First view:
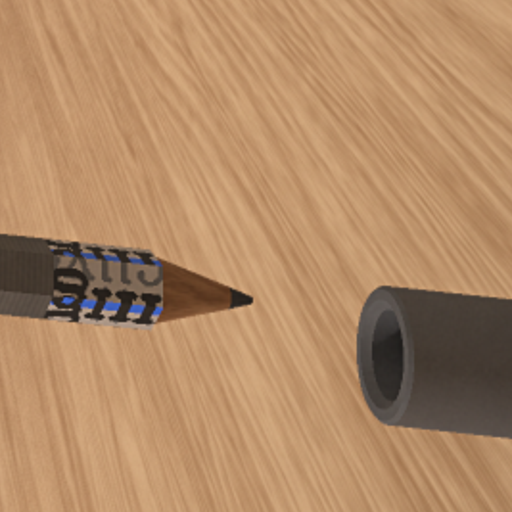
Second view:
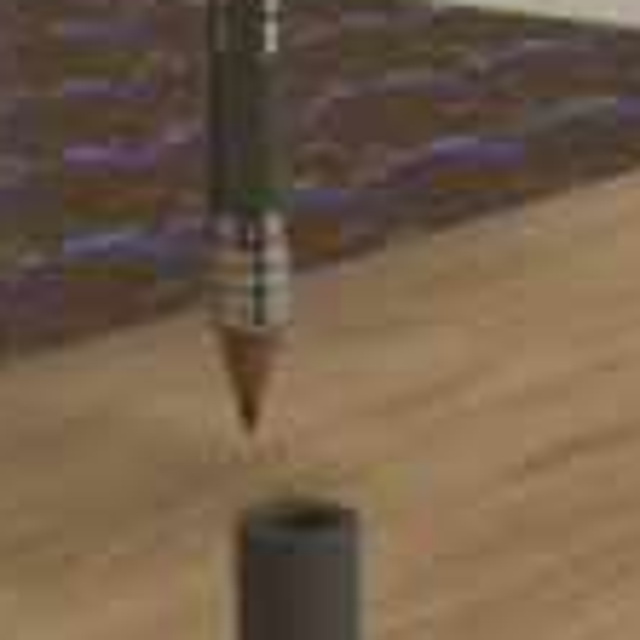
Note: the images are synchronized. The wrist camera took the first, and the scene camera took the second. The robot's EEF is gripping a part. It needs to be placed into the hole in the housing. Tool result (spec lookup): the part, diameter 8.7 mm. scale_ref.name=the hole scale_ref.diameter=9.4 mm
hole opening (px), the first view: x=381, y=354
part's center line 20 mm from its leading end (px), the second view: x=248, y=248
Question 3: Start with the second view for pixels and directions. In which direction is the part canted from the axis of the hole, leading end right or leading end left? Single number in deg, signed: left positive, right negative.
1
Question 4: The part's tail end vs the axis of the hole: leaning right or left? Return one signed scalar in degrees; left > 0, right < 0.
-1
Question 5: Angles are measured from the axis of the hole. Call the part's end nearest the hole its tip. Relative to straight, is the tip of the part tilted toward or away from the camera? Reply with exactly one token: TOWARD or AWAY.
TOWARD
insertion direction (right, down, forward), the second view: [0.00, 0.92, 0.39]
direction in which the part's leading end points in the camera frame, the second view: [-0.01, 0.95, 0.30]
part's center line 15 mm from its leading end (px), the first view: x=122, y=286
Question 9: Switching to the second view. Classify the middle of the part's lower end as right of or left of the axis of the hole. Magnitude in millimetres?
5.1 mm left
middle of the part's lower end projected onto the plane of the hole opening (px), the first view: x=357, y=311
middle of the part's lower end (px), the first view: x=251, y=300
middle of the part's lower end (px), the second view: x=249, y=430
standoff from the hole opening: 12.0 mm
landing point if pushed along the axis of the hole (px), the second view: x=251, y=533
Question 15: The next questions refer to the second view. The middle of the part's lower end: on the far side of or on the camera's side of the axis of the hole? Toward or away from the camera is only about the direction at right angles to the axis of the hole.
camera's side
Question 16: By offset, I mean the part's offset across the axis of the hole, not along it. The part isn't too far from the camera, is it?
No, it isn't.
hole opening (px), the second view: x=297, y=516
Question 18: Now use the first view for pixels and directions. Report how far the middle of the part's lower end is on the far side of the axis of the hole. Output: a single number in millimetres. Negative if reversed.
6.3
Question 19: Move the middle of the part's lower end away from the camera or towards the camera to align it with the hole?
towards
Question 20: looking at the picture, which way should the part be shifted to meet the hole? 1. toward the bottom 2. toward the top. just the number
1
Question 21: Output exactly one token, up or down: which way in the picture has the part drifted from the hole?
up
